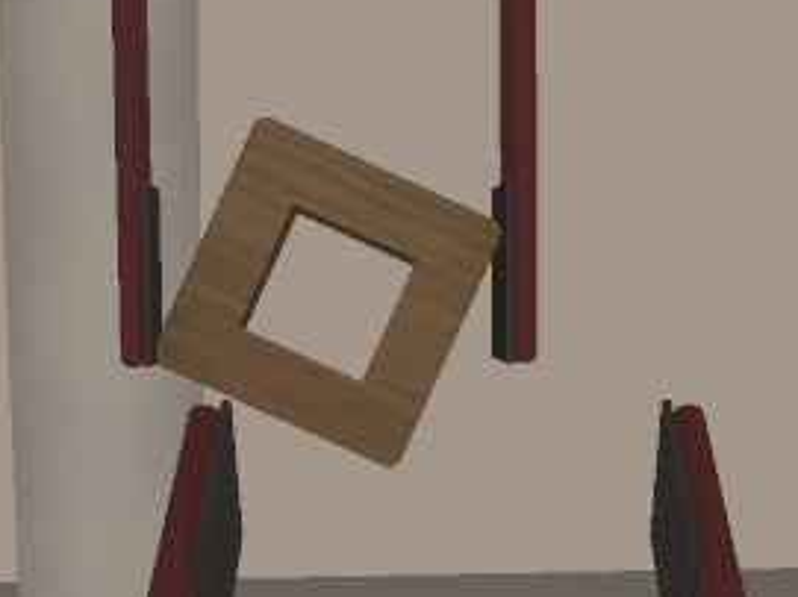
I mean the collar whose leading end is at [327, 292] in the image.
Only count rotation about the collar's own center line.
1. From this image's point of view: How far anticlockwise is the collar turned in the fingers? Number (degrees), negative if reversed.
-25
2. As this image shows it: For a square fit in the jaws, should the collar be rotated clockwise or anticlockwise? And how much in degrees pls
Anticlockwise, 25 degrees
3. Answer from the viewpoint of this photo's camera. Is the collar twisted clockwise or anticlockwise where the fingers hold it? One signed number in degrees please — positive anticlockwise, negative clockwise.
-25
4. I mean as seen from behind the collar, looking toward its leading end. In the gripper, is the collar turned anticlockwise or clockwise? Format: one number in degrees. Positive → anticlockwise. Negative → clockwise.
25
